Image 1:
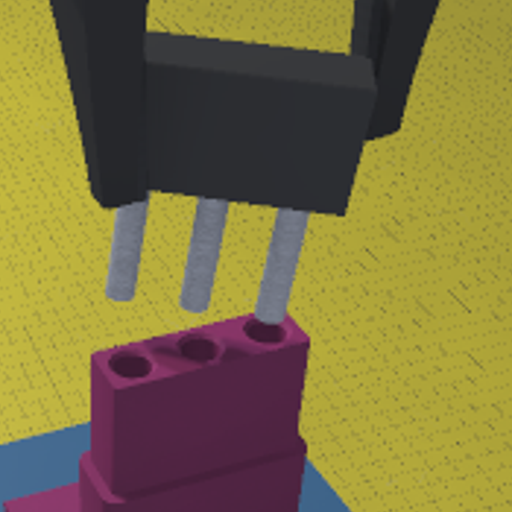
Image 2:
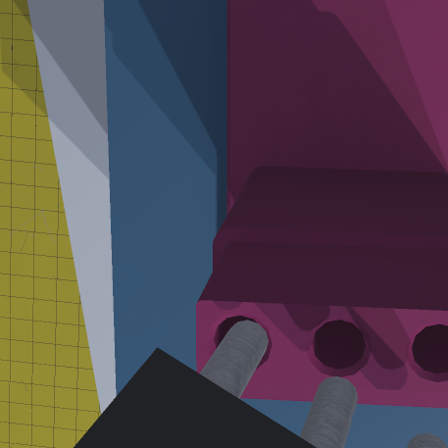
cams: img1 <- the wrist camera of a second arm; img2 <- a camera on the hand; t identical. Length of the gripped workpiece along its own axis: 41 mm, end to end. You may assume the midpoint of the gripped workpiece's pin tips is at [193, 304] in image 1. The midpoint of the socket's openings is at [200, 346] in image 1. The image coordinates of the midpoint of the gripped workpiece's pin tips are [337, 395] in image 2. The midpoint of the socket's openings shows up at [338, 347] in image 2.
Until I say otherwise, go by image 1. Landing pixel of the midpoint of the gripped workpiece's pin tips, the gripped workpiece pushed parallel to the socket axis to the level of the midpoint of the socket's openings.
[191, 336]
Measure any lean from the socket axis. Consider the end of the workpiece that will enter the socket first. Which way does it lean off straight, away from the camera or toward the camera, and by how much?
Toward the camera, 3°
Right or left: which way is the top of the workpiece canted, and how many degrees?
Right, 6 degrees
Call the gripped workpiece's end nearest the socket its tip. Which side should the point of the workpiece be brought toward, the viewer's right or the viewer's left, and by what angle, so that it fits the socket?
The viewer's right, 6°
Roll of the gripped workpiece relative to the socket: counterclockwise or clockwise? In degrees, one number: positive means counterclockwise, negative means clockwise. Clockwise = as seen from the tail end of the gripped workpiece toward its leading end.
-29
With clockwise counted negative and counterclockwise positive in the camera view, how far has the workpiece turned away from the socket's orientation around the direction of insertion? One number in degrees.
-29°
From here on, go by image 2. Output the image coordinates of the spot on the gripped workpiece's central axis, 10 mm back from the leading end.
[322, 441]
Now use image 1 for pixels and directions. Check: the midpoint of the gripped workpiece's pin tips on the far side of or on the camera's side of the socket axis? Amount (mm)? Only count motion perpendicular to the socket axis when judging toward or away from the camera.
Far side, 2.6 mm
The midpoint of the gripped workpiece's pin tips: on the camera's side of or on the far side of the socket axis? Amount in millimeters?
Far side, 2.6 mm
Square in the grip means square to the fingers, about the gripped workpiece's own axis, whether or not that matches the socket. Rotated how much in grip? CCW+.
-29°
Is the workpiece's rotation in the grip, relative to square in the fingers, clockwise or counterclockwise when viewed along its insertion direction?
Clockwise
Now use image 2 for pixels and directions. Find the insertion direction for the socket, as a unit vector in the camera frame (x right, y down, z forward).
[0.05, -0.23, 0.97]
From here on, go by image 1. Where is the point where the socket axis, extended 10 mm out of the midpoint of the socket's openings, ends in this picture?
[204, 295]
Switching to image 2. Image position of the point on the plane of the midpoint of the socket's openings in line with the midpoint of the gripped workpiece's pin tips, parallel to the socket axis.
[339, 370]
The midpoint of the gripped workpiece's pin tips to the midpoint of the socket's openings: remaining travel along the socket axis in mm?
6.3 mm
